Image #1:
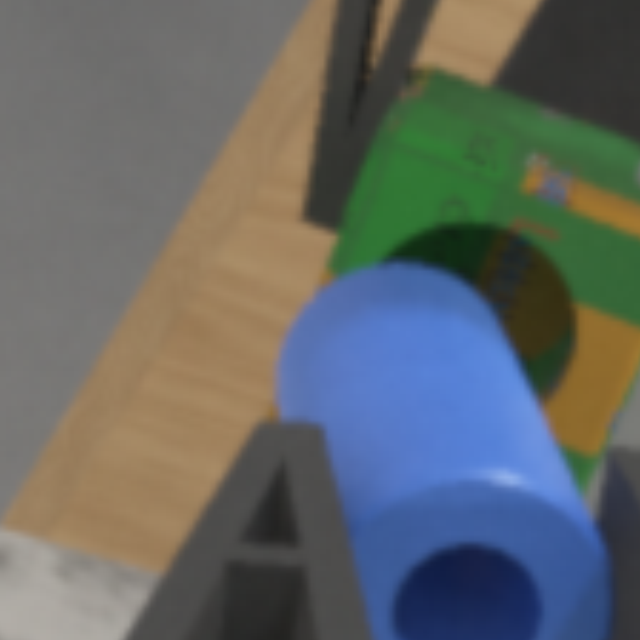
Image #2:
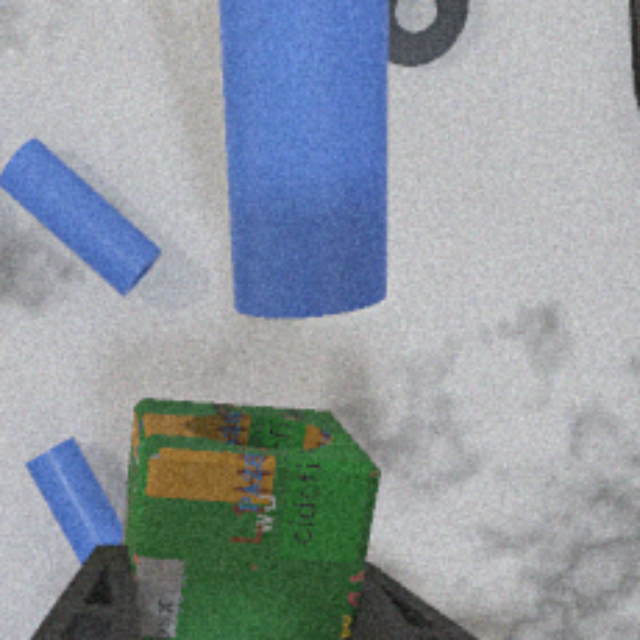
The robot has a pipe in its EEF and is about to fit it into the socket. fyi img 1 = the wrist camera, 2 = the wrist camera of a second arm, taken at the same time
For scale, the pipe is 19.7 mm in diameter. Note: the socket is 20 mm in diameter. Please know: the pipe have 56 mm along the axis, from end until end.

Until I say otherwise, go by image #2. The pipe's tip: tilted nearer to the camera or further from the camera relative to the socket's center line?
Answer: Further
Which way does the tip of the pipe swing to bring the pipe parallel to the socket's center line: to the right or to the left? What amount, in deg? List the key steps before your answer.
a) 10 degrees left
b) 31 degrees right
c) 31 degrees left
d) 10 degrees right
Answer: Tip at (309, 300)
30 mm back along its center line: (303, 49)
If it were straight, that would be at (345, 47)
The difference has a component of 41.7 px to the left
At about 8.36 px/mm, that's 41.7 / 8.36 = 5.0 mm
Its back end leans asin(5.0 / 30) = 10° that way, so its tip points to the right
Answer: a
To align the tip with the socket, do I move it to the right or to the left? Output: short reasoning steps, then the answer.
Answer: Tip at (309, 300), socket at (258, 431)
Gap along the axis ≈ 17.5 mm
Pushed straight in, it lands at (290, 431)
Its miss has a component of 32.0 px to the right
Scale that way ≈ 7.44 px/mm
Offset = 32.0 / 7.44 = 4.3 mm
Answer: Left
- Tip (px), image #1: (392, 378)
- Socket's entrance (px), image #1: (465, 331)
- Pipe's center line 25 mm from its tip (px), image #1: (420, 468)
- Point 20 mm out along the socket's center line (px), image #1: (444, 394)
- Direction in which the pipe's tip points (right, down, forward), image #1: [0.04, -0.41, 0.91]
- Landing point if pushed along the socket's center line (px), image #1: (413, 324)
